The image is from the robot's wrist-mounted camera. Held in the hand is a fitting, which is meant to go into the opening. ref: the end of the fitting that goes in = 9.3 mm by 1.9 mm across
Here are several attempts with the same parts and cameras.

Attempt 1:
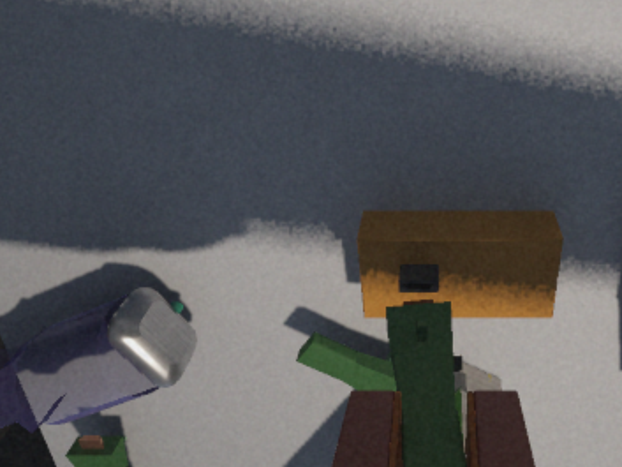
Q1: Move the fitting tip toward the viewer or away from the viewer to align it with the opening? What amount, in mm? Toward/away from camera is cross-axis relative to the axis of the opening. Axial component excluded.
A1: 0.0 mm
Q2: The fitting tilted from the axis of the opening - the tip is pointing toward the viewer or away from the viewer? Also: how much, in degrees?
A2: away, 14 degrees

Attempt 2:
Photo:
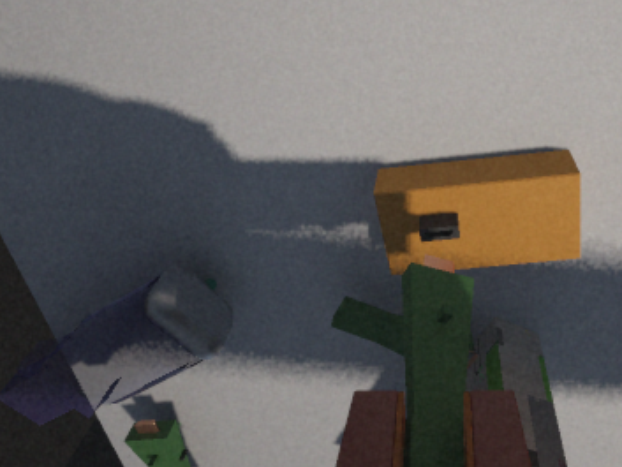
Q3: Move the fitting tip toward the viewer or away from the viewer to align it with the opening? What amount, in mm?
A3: away, 1.5 mm
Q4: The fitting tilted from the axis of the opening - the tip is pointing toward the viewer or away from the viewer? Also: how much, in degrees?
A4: toward, 11 degrees

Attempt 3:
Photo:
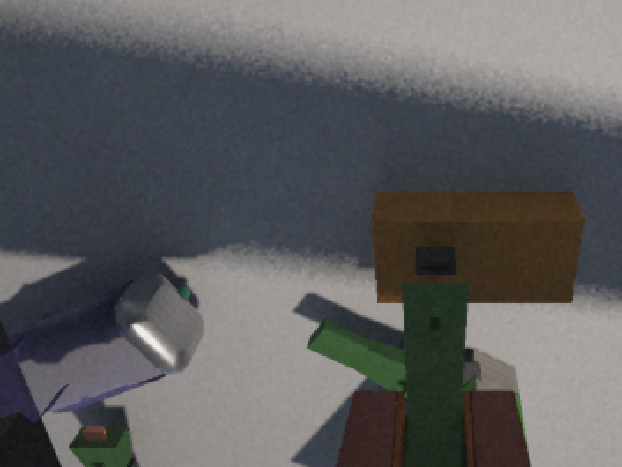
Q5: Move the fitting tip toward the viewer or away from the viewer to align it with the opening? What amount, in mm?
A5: 0.0 mm
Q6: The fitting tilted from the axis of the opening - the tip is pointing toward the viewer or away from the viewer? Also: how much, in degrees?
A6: 0 degrees

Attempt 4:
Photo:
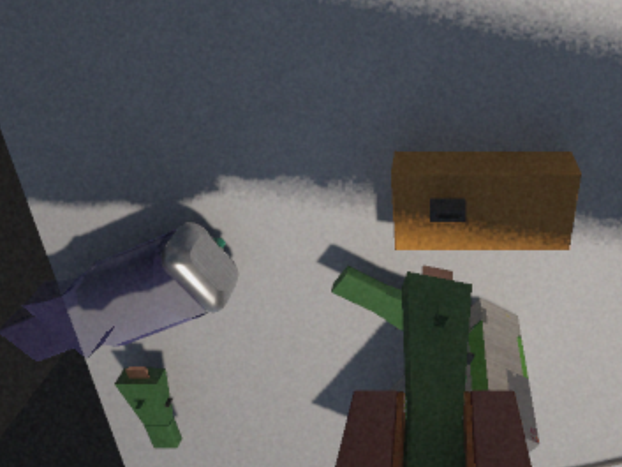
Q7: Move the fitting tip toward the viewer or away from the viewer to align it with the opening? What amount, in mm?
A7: away, 0.9 mm
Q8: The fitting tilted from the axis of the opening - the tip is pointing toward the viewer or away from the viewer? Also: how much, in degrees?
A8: toward, 3 degrees

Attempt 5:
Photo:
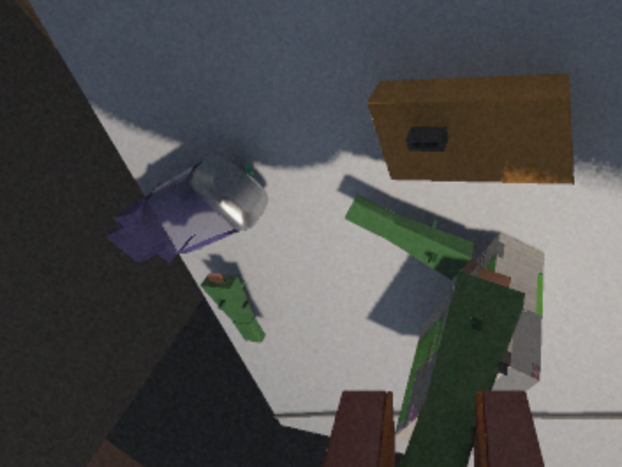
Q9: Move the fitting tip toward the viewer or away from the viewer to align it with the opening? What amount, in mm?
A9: toward, 16.1 mm
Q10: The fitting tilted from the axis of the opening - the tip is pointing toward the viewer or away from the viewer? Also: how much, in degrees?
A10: away, 1 degree

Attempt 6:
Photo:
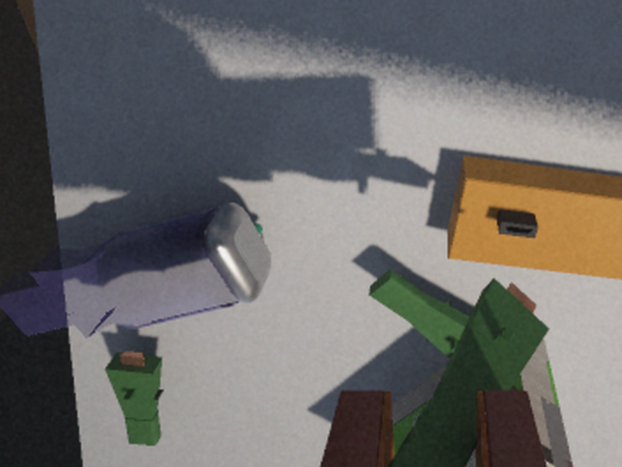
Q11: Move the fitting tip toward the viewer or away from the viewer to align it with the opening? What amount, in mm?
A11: toward, 2.2 mm
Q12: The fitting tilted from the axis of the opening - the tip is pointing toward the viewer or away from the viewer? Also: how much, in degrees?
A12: away, 8 degrees

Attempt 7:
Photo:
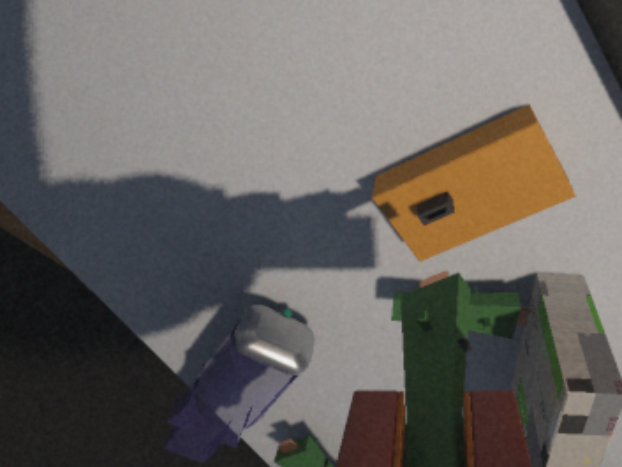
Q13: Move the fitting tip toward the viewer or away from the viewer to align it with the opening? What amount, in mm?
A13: 0.0 mm
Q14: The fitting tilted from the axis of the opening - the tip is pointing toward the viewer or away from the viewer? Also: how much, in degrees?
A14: 0 degrees

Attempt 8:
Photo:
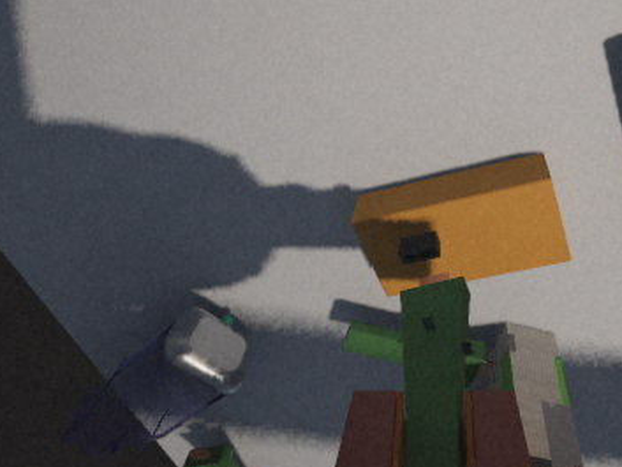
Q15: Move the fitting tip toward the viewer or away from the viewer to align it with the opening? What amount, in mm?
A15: away, 0.8 mm
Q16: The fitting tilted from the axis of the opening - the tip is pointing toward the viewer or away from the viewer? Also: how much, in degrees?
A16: away, 2 degrees
